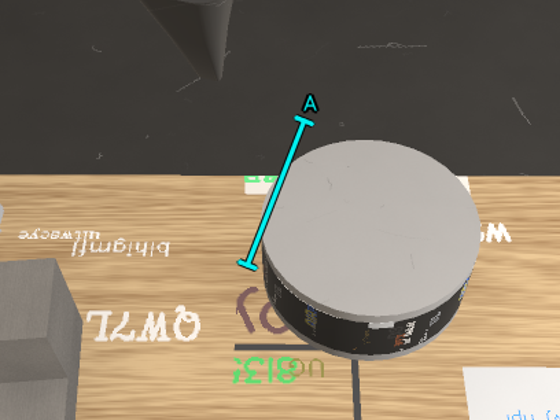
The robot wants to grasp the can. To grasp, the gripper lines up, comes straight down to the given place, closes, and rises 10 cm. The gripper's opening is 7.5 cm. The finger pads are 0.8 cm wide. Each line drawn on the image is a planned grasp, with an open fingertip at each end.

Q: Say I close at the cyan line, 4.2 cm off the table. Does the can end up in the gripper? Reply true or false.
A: false
